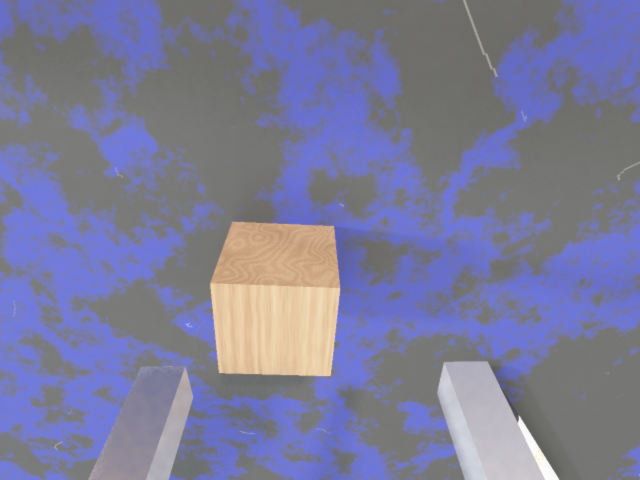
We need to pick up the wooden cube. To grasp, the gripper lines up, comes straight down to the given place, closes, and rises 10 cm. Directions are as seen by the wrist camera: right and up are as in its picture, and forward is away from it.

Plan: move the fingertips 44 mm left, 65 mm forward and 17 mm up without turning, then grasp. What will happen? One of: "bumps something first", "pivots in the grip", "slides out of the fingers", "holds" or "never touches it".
bumps something first

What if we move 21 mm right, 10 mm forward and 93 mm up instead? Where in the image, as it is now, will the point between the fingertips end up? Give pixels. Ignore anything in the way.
(383, 63)

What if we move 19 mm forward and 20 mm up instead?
(316, 296)

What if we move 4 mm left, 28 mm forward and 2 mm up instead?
(303, 345)

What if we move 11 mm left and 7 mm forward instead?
(277, 370)

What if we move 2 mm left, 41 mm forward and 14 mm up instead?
(311, 305)

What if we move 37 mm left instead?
(183, 378)

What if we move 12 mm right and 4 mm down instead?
(357, 393)

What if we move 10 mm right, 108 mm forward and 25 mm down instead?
(336, 356)
